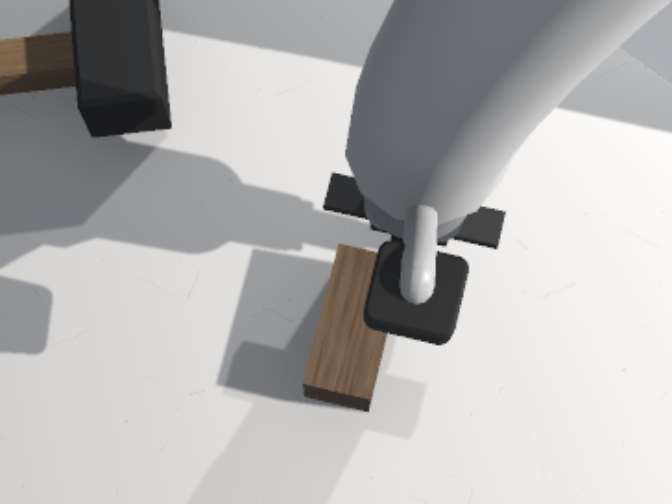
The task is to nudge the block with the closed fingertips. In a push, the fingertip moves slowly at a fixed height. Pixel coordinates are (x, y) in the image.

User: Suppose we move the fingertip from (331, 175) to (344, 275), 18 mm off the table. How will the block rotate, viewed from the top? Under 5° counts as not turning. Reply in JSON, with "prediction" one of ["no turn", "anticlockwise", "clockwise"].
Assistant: {"prediction": "no turn"}
